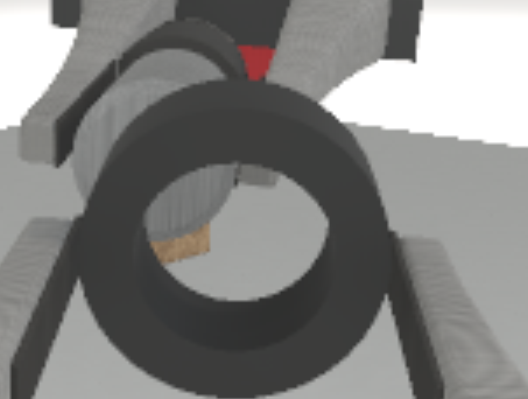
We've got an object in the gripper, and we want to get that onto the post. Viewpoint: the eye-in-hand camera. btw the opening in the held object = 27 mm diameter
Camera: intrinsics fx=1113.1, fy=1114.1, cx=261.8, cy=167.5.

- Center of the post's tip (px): (153, 163)
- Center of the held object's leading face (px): (236, 216)
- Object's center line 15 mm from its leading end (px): (234, 256)
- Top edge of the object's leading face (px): (235, 77)
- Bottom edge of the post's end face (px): (155, 231)
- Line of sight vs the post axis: 11°
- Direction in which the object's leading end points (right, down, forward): [0.00, -0.31, 0.95]
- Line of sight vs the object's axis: 21°
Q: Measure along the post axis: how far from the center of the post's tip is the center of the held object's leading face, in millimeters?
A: Unclear from nearly end-on: about 4 to 22 mm. A look from the side would help.
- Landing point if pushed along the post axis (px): (236, 206)
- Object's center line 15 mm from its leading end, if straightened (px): (237, 242)
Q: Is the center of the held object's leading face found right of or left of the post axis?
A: Right
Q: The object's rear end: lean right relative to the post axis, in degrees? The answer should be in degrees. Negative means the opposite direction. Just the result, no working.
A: -1
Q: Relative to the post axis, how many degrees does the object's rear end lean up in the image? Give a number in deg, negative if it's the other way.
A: -8
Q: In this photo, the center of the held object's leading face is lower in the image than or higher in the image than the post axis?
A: Lower
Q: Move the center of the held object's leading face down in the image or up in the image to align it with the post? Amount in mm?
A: Up, 7 mm
